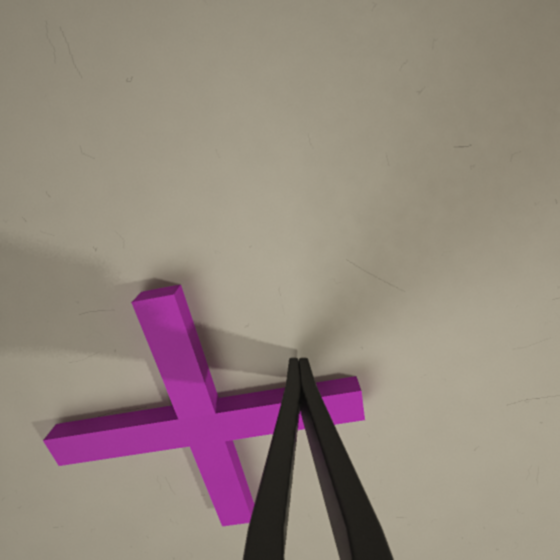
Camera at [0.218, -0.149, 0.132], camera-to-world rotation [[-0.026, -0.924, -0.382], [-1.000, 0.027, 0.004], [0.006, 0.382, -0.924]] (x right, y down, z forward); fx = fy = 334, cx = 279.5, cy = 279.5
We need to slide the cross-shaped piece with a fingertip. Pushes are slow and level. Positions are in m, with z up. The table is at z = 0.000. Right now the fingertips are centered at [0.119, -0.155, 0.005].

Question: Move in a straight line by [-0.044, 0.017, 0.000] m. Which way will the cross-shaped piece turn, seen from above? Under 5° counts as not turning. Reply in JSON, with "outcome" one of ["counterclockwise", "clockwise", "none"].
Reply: {"outcome": "clockwise"}
